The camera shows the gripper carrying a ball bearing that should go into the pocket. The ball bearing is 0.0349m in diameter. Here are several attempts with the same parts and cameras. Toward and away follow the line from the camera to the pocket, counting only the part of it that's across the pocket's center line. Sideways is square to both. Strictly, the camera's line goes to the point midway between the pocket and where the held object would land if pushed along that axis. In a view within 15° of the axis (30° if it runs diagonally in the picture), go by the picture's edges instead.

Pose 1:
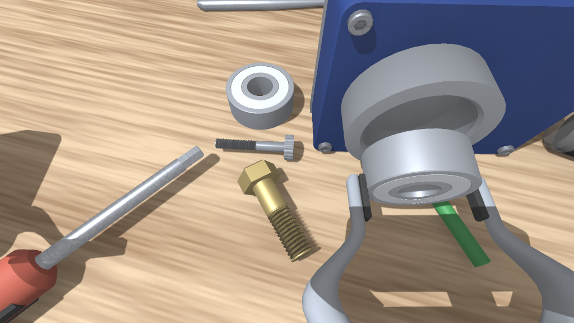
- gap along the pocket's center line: 0.5 cm

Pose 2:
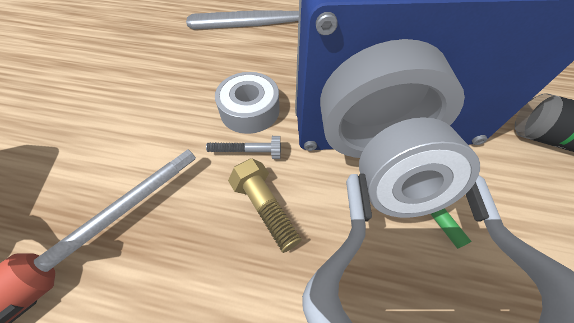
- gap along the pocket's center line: 1.2 cm

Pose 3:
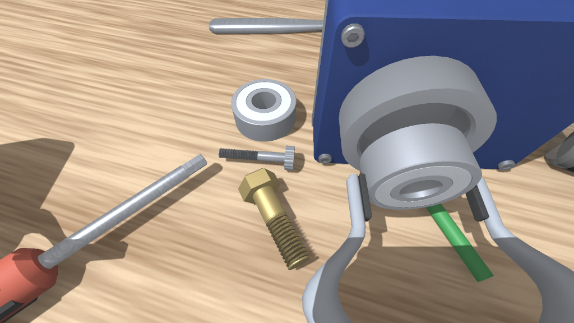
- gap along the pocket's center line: 0.3 cm

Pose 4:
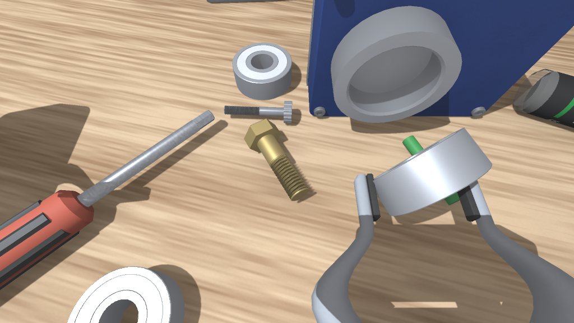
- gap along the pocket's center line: 3.4 cm
